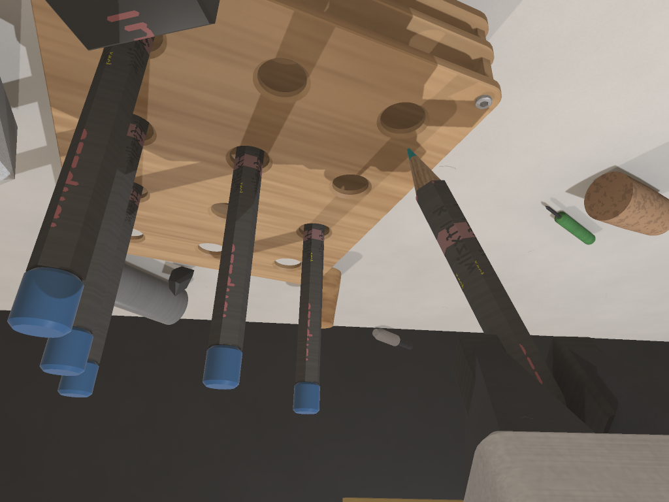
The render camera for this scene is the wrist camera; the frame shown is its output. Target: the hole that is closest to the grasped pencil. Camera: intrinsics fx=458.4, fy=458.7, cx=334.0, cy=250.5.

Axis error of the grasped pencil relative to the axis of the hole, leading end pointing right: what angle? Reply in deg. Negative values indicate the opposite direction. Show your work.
Leading end at (408, 149)
50 mm back along its center line: (483, 290)
If it were straight, that would be at (418, 300)
The difference has a component of 67.1 px right
At about 3.88 px/mm, that's 67.1 / 3.88 = 17.3 mm
Its back end leans asin(17.3 / 50) = 20° that way, so its leading end points left
Answer: -20
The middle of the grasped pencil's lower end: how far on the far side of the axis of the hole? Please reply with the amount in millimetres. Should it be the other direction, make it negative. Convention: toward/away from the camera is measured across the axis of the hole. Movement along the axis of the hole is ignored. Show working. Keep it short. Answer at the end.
Leading end at (408, 149), hole at (402, 121)
Gap along the axis ≈ 9.5 mm
Pushed straight in, it lands at (406, 125)
Its miss has a component of 4.7 px farther from the camera
Scale that way ≈ 2.16 px/mm
Offset = 4.7 / 2.16 = 2.2 mm
Answer: +2.2
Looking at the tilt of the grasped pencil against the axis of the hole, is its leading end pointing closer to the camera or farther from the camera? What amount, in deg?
closer, 4 deg
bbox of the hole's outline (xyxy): [380, 105, 425, 136]
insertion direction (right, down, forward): [0.02, -0.89, 0.45]
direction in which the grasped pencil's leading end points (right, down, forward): [-0.33, -0.85, 0.41]
